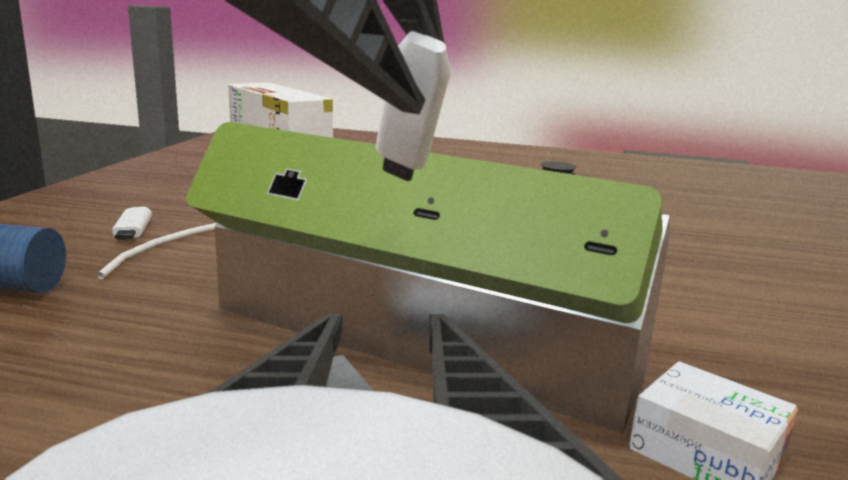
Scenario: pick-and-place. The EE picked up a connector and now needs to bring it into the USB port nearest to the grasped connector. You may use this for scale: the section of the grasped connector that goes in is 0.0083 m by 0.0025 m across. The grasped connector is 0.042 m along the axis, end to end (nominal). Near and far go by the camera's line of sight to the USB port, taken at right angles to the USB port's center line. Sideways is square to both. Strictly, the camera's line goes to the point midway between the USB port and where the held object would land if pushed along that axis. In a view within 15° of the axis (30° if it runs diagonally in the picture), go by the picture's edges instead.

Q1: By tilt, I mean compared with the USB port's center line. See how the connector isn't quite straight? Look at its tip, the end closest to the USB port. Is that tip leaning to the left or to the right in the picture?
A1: Left
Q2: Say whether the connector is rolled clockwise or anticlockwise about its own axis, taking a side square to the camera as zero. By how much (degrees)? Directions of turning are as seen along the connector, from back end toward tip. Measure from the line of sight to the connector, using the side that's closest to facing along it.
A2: Clockwise, 14°
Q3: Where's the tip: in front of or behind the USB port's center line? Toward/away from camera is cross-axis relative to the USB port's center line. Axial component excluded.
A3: Behind
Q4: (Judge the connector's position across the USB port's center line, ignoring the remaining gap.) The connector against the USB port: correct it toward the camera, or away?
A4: toward the camera
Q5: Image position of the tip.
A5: (397, 173)
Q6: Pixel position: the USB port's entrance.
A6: (426, 213)
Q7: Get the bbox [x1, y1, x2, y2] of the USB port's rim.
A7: [413, 207, 440, 220]
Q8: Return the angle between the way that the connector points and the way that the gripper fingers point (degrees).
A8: 33°
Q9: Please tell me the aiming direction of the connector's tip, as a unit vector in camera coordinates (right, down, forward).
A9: [-0.18, 0.57, 0.80]
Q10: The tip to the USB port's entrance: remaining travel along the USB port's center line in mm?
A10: 23.7 mm
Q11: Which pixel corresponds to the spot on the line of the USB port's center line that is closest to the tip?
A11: (395, 177)
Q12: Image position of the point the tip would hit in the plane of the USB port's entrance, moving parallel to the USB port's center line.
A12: (427, 210)
